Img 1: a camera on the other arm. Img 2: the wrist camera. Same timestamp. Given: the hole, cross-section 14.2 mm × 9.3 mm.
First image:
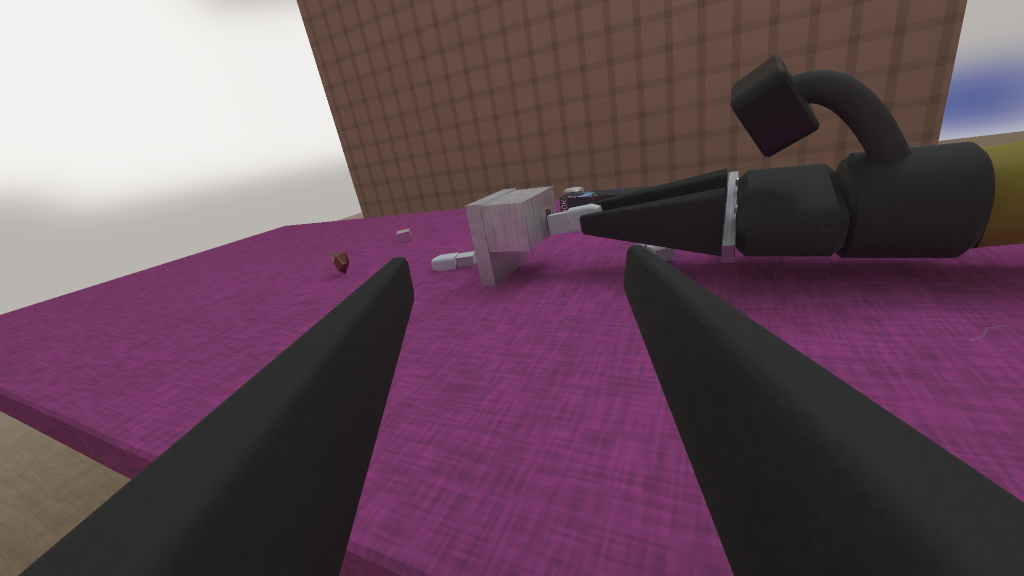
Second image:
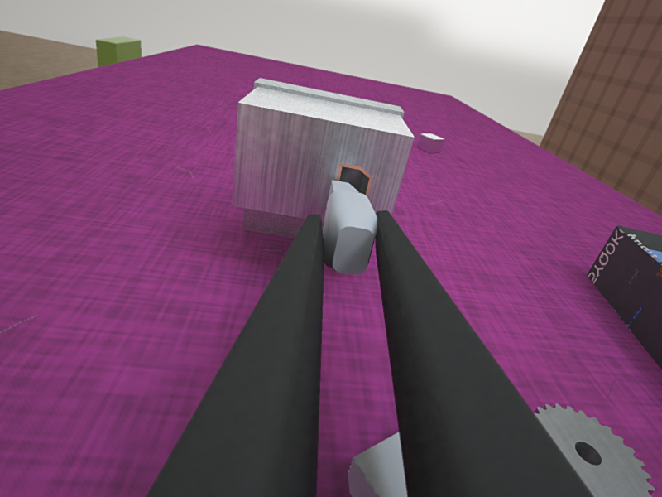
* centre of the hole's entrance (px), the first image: (548, 217)
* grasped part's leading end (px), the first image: (550, 224)
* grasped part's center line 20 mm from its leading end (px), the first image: (576, 219)
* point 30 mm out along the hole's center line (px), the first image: (588, 215)
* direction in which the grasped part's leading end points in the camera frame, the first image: [-0.86, 0.09, 0.51]
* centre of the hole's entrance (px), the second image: (351, 190)
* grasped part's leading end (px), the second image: (341, 203)
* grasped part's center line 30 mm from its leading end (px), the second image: (349, 238)
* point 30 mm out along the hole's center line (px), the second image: (355, 232)
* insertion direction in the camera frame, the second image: [0.00, -0.50, 0.87]
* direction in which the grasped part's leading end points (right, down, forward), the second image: [-0.06, -0.41, 0.91]
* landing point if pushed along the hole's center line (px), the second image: (341, 200)
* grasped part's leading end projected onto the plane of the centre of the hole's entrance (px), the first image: (548, 224)

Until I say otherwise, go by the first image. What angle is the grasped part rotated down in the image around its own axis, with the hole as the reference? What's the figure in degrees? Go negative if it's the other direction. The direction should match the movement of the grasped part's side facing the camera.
-1

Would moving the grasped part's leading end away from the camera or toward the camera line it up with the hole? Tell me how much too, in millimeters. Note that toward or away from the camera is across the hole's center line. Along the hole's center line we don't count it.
away, 2 mm

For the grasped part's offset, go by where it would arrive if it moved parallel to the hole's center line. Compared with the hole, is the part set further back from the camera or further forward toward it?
Further forward

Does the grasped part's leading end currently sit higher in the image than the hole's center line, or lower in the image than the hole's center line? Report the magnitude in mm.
lower, 5 mm

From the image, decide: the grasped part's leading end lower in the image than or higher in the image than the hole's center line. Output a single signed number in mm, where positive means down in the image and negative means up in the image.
5

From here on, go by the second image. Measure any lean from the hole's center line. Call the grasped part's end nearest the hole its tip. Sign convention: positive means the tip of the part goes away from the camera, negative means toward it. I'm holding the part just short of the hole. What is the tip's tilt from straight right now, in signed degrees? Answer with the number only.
6

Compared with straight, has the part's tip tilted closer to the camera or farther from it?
Farther from the camera.

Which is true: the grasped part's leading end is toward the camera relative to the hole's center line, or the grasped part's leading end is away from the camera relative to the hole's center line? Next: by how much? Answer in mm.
away, 4 mm

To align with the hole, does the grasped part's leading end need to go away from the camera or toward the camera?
toward
